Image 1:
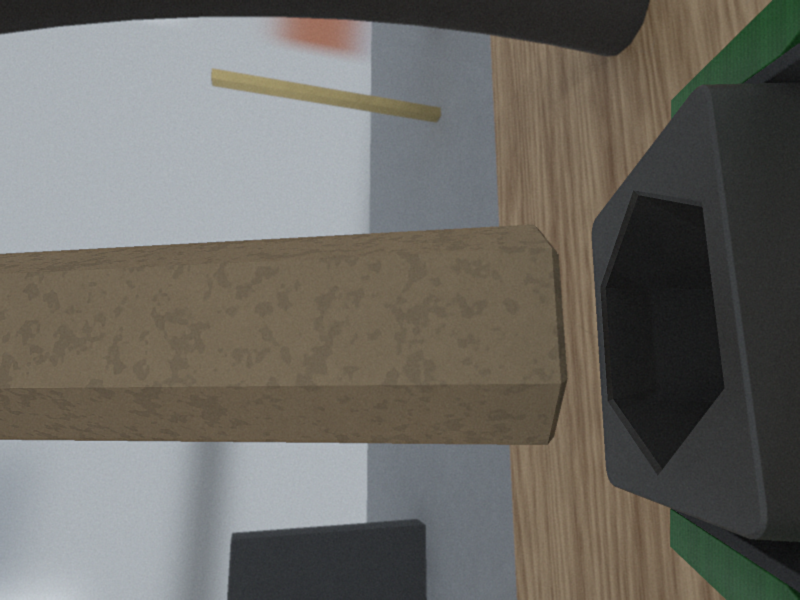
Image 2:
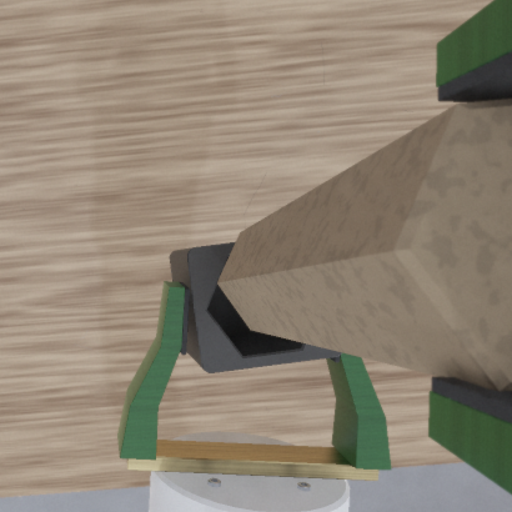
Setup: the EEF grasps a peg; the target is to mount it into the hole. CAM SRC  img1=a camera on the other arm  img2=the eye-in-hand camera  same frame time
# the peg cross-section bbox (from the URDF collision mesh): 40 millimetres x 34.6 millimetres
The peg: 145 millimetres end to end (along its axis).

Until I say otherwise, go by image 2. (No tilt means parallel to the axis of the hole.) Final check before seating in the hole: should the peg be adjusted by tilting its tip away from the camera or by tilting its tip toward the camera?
It should be adjusted by tilting its tip 3° toward the camera.

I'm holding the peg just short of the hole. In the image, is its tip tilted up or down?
Down

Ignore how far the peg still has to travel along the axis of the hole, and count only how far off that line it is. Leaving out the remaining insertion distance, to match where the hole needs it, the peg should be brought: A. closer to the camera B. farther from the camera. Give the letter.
B

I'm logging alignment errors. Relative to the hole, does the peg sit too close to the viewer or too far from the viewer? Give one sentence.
It sits too close to the viewer.

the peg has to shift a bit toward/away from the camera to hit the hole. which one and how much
away, 2.4 mm

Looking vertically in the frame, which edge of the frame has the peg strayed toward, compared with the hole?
The top edge

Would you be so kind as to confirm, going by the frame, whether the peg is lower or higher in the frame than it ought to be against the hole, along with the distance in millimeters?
Higher, 8.9 mm

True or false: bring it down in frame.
True

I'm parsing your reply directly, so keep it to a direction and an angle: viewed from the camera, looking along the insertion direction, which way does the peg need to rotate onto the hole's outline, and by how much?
counterclockwise 3°
